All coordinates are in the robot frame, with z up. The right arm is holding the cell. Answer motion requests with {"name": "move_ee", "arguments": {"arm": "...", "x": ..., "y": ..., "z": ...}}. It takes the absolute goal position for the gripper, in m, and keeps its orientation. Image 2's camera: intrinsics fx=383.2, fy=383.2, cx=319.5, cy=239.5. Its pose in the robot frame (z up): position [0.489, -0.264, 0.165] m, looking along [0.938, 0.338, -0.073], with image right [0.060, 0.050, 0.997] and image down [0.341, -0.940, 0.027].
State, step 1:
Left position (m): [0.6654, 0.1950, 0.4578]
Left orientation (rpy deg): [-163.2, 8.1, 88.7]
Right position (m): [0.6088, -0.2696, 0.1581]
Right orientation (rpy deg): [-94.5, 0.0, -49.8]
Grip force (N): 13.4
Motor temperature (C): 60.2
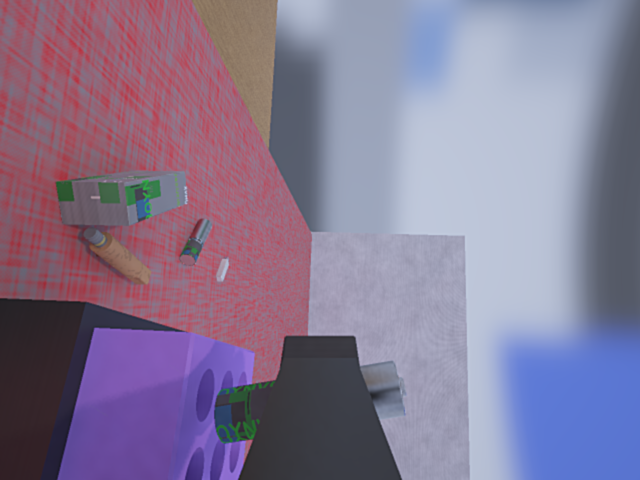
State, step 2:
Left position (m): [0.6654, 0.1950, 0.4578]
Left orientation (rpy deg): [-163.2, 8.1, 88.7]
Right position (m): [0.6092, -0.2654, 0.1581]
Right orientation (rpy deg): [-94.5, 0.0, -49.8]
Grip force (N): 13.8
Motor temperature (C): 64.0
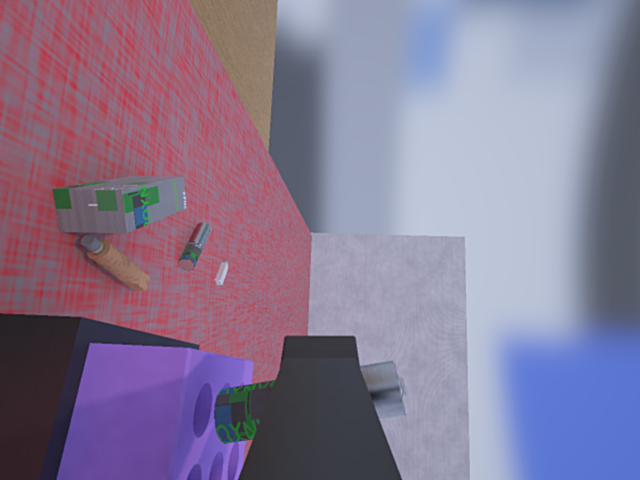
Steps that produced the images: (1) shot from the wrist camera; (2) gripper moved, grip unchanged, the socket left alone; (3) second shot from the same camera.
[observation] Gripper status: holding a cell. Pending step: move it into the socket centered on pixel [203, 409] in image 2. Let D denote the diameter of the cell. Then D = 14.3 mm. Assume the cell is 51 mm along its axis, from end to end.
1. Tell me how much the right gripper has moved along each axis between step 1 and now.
[0.0004, 0.0042, 0.0000]
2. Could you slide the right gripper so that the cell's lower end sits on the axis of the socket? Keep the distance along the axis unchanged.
{"name": "move_ee", "arguments": {"arm": "right", "x": 0.6164, "y": -0.2648, "z": 0.1581}}
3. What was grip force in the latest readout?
13.8 N
